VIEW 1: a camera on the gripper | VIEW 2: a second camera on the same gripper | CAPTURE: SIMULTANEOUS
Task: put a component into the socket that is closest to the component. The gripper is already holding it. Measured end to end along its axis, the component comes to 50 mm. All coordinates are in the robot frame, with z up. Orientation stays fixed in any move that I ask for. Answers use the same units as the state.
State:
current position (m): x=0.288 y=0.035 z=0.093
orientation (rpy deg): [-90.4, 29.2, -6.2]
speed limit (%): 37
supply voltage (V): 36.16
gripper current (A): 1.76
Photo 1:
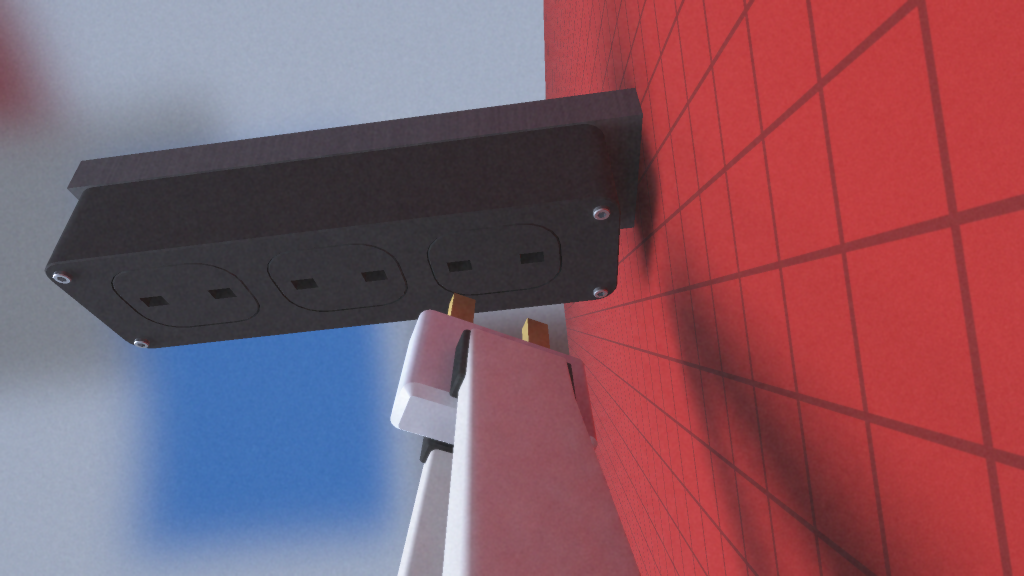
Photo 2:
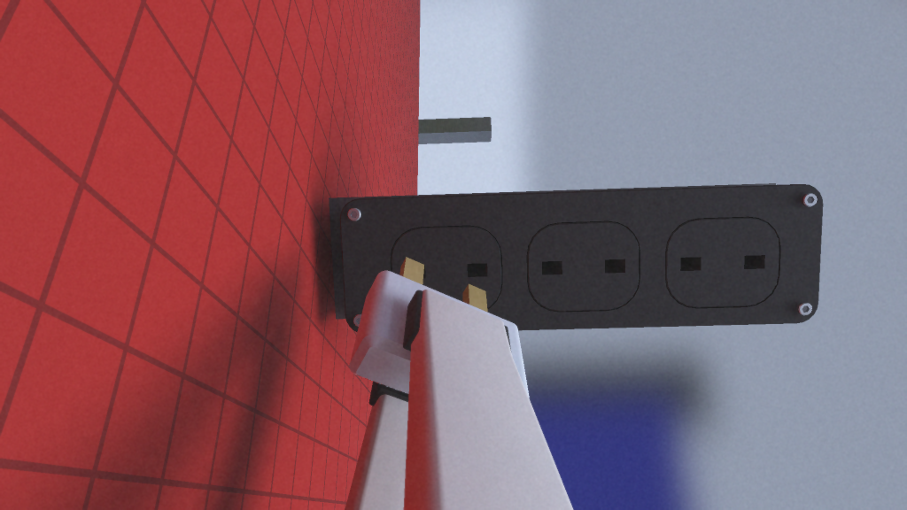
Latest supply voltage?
36.16 V
